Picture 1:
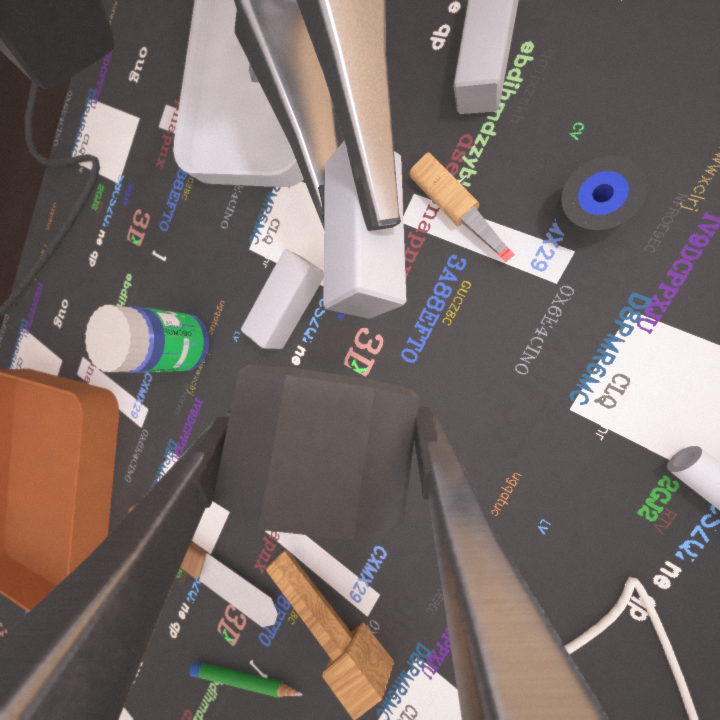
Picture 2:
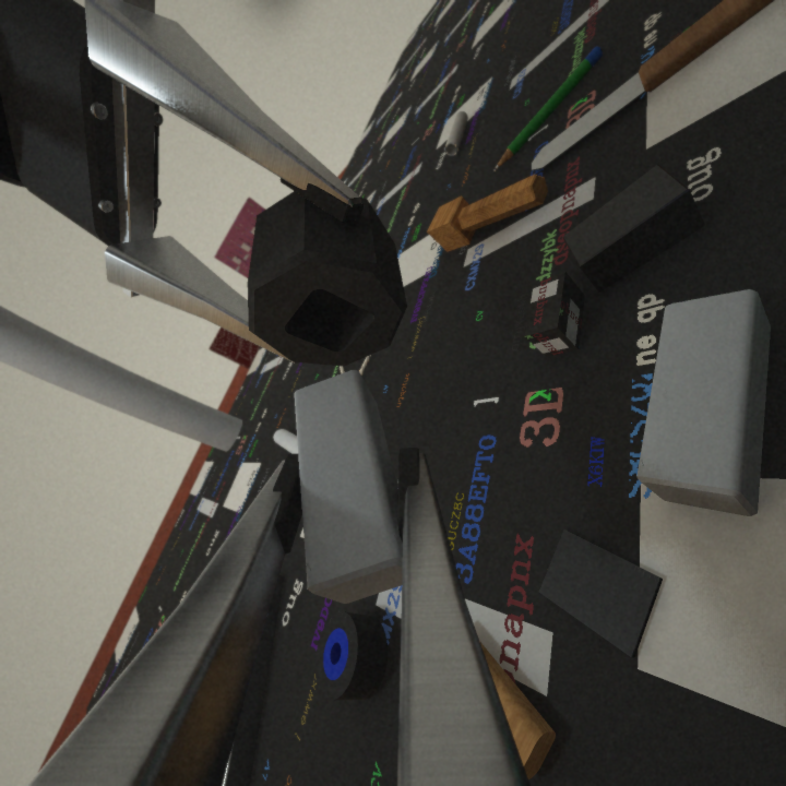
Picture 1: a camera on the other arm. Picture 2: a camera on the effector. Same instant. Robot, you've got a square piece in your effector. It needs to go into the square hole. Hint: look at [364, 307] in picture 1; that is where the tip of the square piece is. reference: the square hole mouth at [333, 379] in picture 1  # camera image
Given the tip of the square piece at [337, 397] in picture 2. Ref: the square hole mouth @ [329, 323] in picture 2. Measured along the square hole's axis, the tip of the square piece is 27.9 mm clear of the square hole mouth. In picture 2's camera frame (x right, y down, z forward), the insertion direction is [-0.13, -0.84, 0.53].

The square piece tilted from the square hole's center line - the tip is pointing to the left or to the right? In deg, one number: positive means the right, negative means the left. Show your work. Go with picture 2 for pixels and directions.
Tip at [337, 397]
50 mm back along its center line: [361, 540]
If it were straight, that would be at [344, 550]
The difference has a component of 16.9 px to the right
At about 3.76 px/mm, that's 16.9 / 3.76 = 4.5 mm
Its rear end leans asin(4.5 / 50) = 5° that way, so its tip points to the left
Final answer: -5
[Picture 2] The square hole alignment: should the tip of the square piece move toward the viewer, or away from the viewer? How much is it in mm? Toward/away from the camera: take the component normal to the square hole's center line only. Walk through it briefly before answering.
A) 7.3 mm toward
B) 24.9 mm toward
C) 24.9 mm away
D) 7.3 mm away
Picture 2: tip at [337, 397], square hole at [329, 323]
Picture 1: tip at [364, 307], square hole at [333, 379]
Let g be the gap along the axis, d the offset away from picture 2's camera, and s the offset to the right in picture 2
s ≈ 1.8 mm
In picture 2 it looks 25.2 mm out along the axis: 0.72 g + 0.69 d - 0.01 s = 25.2
In picture 1 it looks 6.8 mm across the axis (right is positive): 0.98 d - 0.17 s = 6.8
Solving: g = 28.1 mm, d = 7.3 mm
Final answer: A
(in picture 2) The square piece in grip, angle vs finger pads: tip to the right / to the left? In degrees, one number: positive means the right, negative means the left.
-13
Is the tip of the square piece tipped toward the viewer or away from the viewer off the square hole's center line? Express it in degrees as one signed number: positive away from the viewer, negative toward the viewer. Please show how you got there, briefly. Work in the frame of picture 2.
If it were straight, the square piece would be seen about 58° from end-on
It's seen about 50° from end-on
Its rear end leans 58 - 50 = 8° toward the viewer, so its tip points away from the viewer
Final answer: +8
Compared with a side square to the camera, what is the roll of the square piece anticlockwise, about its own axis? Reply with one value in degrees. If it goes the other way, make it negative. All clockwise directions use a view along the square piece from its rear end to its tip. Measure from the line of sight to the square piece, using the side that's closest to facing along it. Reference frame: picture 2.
+17
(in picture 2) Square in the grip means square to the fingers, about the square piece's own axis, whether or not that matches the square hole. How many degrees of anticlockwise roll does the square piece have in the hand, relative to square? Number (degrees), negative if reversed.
+11
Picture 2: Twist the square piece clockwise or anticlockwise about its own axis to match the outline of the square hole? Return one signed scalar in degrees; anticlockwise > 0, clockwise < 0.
+36
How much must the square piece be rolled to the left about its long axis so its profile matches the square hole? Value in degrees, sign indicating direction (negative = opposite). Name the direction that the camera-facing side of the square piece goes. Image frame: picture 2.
+36
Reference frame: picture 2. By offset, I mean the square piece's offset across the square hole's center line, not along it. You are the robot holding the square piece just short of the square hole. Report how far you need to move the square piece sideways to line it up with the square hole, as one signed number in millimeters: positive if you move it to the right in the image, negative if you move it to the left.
-1.8 mm
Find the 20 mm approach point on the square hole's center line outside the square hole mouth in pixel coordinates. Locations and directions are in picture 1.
[342, 323]
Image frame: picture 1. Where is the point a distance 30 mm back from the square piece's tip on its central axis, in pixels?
[363, 231]
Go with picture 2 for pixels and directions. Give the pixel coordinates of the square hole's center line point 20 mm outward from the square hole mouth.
[331, 366]
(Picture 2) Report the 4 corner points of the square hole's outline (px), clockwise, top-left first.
[316, 285], [378, 316], [340, 354], [281, 331]
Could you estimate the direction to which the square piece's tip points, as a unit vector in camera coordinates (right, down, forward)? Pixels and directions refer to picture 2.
[-0.24, -0.75, 0.62]
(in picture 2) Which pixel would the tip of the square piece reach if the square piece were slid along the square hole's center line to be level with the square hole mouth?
[334, 336]
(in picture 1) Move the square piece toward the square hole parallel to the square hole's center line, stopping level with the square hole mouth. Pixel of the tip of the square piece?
[352, 383]
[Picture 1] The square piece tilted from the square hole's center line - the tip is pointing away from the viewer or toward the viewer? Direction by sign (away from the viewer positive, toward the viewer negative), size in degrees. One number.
-3
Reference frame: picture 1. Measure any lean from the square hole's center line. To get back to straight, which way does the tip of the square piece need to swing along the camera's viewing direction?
Away from the camera
